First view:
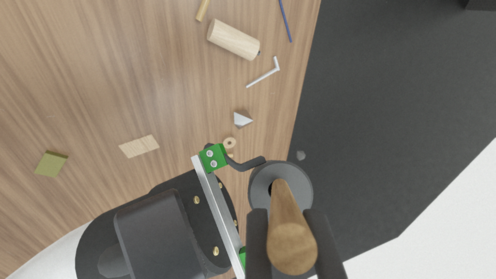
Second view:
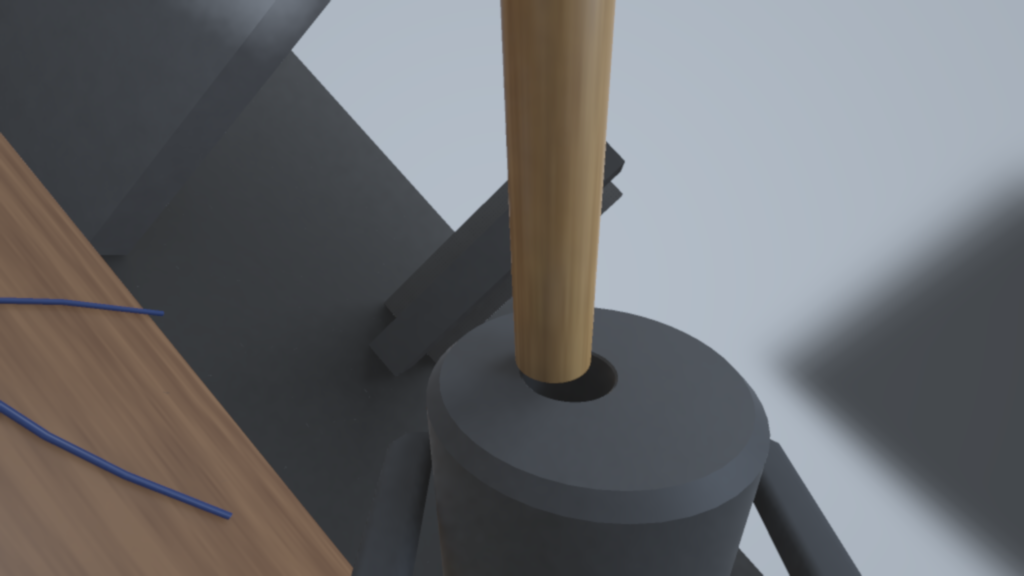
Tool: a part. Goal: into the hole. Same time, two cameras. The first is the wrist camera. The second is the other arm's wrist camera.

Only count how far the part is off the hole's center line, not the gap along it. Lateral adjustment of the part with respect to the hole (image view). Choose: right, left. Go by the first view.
Left
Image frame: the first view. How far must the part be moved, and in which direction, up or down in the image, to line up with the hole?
2.6 mm down
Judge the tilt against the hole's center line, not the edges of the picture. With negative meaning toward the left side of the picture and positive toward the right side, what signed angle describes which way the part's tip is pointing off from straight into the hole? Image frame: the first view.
+7°
